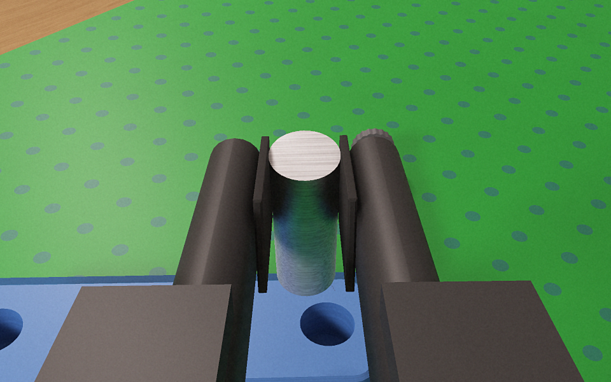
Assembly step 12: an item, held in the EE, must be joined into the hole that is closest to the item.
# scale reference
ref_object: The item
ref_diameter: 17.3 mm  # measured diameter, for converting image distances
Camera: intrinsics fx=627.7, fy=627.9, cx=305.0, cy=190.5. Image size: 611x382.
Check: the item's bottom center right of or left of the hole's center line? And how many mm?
Left, 7.4 mm

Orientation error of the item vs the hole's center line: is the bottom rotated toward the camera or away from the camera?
Away

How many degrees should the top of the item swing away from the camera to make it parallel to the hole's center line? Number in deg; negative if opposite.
8

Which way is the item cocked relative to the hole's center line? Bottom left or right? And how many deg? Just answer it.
Right, 2°
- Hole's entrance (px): (327, 323)
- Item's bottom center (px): (306, 271)
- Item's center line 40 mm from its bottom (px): (304, 176)
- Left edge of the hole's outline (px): (300, 321)
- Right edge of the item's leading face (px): (335, 272)
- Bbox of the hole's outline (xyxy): [300, 302, 354, 345]
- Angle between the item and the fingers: 72°
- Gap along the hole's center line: 23.5 mm
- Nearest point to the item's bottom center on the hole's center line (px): (331, 272)
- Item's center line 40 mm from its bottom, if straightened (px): (310, 162)
